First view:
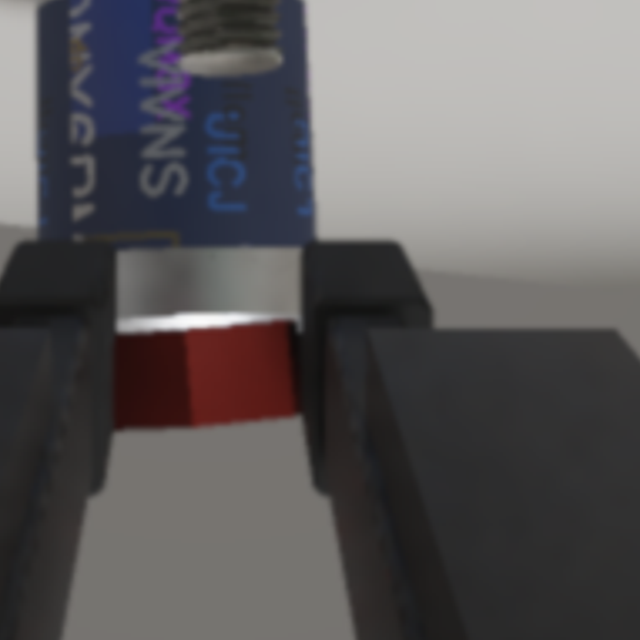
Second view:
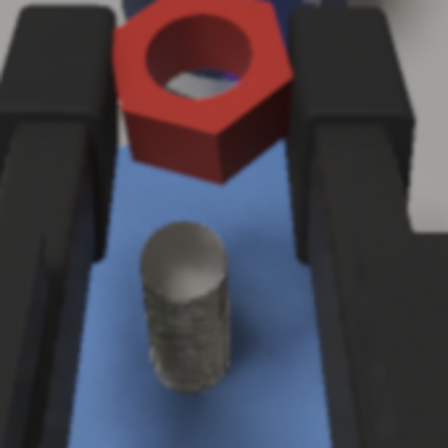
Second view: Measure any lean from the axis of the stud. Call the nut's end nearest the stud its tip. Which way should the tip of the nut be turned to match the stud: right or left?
Left
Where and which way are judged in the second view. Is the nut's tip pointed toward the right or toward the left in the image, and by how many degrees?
Toward the right, 3°
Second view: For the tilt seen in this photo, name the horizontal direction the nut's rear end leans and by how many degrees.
Left, 3°
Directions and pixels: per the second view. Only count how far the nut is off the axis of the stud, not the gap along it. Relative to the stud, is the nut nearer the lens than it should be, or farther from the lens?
Farther
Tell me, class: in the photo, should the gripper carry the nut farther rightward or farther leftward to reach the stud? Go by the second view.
It should carry it farther leftward.
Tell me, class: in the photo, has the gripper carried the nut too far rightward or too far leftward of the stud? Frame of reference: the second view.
It has carried it too far rightward.
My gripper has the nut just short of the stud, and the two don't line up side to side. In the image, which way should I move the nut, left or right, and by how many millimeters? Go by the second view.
Left, 3 mm
